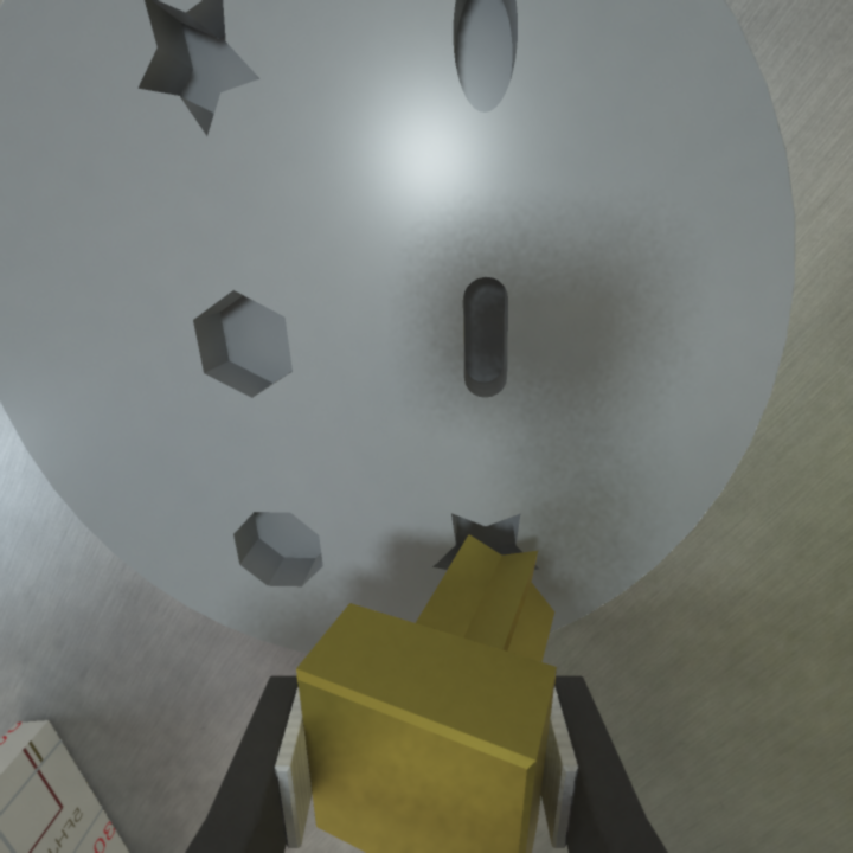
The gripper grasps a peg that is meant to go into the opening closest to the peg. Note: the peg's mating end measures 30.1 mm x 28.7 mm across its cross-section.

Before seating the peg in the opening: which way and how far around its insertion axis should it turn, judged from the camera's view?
counterclockwise 2°

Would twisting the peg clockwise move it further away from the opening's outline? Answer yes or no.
Yes

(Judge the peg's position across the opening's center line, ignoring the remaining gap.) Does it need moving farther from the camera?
No.

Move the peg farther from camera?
No

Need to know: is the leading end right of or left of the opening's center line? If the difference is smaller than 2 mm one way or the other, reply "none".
right

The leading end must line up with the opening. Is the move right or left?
left

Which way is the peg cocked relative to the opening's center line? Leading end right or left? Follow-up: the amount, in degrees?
18° right

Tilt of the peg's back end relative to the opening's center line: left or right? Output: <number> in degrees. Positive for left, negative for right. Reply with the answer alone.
18
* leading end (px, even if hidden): (501,579)
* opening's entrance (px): (485,553)
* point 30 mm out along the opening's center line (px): (489,630)
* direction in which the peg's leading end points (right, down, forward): [0.39, -0.33, 0.86]
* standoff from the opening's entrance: 7.6 mm
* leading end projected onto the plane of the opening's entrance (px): (499,562)
